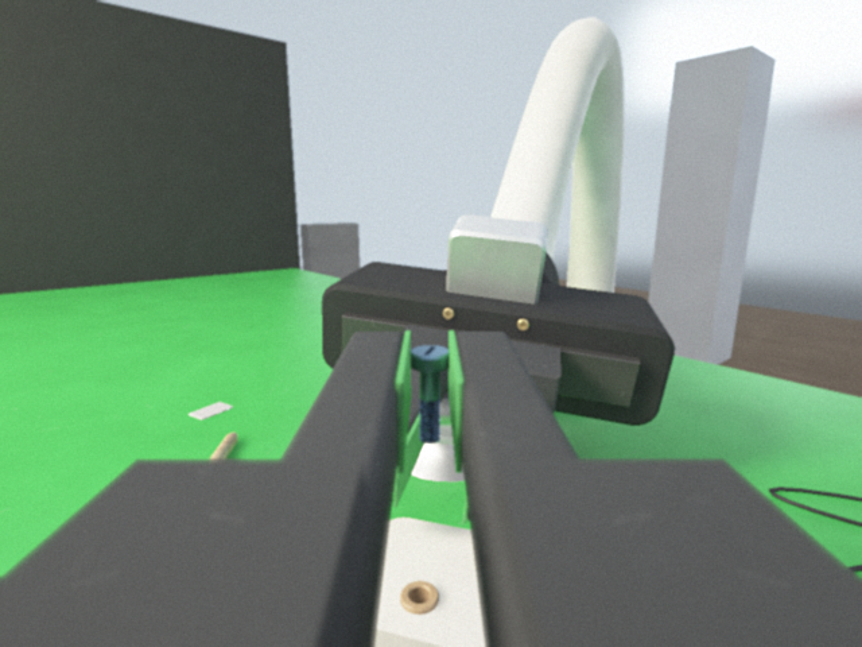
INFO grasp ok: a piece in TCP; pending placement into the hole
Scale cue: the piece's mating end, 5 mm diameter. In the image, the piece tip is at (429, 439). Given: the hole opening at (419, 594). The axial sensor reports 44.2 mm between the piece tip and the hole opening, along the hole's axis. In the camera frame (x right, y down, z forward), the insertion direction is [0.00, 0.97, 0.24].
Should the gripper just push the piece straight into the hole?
No. Shift the piece 3 mm left and 1 mm away from the camera. Then push it straight in.
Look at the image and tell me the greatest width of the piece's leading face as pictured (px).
20
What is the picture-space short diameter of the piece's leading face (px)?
10
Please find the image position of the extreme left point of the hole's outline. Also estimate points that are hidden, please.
(408, 594)
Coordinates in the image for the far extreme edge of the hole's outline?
(419, 585)
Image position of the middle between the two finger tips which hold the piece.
(429, 365)
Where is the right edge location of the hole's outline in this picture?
(430, 593)
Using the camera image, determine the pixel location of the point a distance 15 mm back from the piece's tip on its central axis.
(429, 380)
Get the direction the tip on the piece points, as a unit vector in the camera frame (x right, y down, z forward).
[0.00, 0.97, 0.24]
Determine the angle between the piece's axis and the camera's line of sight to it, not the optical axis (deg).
62
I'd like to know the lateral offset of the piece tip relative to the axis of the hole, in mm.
3
